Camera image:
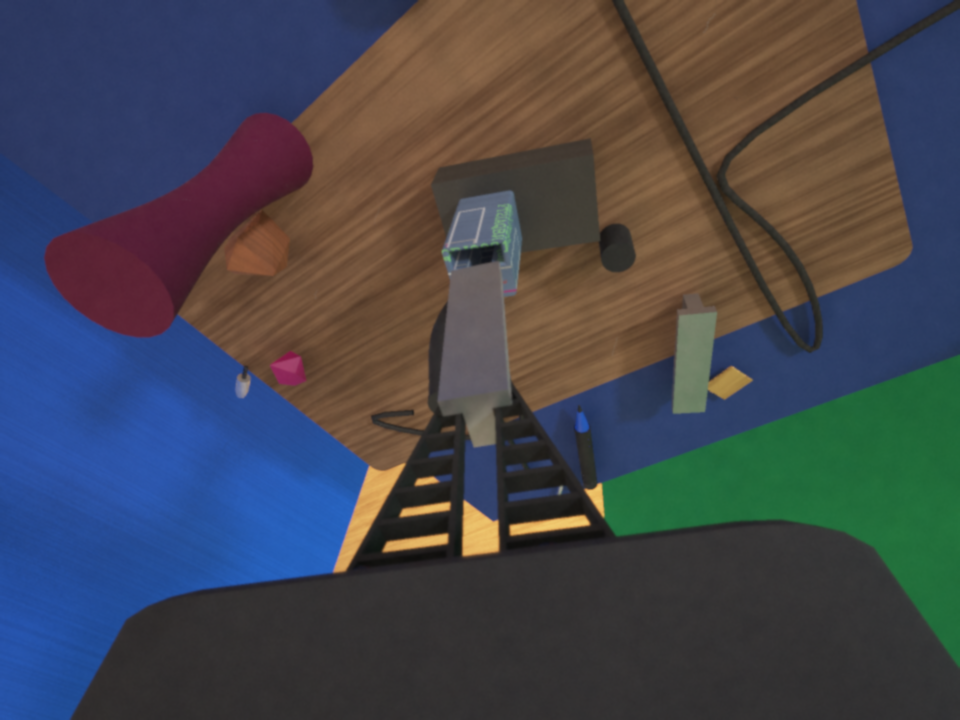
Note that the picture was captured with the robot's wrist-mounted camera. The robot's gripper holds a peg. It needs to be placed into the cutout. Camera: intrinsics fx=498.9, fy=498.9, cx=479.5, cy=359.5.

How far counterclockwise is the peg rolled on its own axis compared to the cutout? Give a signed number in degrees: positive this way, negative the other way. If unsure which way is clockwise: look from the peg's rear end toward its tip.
0
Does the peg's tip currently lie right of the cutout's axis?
yes
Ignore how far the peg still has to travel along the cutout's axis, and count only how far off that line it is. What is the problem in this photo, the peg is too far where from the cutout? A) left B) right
B
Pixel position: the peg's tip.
(480, 287)
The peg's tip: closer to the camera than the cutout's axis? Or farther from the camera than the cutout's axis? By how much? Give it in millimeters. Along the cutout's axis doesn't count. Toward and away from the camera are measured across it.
0.2 mm farther
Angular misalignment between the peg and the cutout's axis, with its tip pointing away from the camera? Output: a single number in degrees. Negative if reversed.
6
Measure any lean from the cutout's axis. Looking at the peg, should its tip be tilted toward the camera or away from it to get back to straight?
toward
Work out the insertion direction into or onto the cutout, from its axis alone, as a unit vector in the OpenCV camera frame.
[0.11, -0.65, 0.75]
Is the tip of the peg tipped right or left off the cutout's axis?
left
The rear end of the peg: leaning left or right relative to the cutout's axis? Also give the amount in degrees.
5° right
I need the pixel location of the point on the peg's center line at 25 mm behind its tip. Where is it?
(480, 317)
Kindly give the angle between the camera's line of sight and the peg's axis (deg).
28
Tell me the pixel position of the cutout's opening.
(479, 272)
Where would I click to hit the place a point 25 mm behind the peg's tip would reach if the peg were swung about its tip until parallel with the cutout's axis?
(473, 321)
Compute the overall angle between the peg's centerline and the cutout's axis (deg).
8
